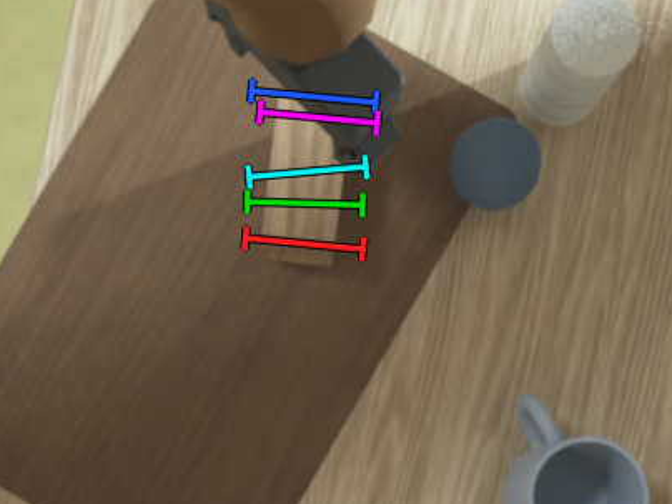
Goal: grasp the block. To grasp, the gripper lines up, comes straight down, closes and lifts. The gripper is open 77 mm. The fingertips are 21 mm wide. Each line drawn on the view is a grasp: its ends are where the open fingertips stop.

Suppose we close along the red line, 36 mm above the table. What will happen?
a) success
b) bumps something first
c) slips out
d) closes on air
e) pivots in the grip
a
